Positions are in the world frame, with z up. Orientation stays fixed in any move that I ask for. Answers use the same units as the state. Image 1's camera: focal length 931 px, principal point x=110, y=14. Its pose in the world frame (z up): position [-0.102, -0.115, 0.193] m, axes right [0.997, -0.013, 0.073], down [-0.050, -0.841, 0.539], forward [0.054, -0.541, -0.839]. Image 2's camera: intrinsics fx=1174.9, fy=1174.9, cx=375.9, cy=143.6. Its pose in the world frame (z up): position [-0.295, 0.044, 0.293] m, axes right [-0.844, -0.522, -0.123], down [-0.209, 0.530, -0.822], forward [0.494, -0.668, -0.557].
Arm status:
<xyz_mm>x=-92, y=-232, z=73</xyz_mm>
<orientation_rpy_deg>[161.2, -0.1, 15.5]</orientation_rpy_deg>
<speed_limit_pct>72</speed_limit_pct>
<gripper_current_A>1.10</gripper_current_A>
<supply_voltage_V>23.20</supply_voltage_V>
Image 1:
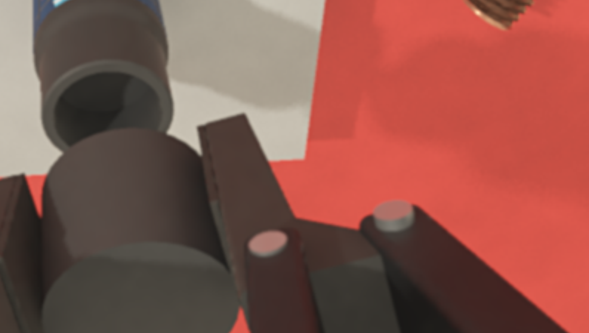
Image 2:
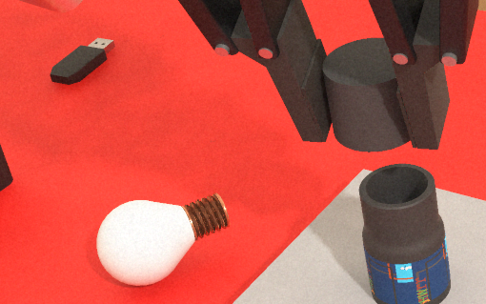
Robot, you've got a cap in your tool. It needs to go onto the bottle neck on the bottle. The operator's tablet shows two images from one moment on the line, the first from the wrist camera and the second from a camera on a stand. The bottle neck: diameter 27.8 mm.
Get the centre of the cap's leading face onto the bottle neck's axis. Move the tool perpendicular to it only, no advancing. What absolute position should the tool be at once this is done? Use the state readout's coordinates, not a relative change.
x=-94, y=-236, z=73

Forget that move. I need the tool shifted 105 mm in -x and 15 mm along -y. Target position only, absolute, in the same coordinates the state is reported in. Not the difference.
x=-197, y=-247, z=73
